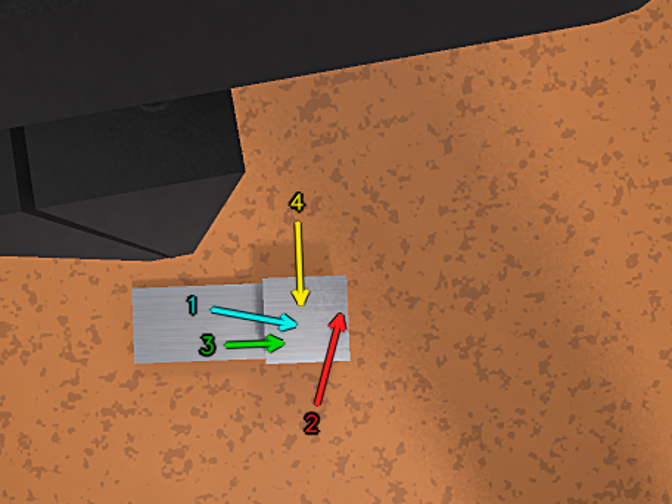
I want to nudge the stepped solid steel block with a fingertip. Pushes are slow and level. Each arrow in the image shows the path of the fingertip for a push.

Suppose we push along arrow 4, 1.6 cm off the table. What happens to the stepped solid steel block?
It slides, and turns clockwise by about 15° (seen from above).

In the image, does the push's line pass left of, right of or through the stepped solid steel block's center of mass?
Right of it

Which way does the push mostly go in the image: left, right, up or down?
down

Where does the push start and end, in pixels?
From (297, 223) to (300, 303)
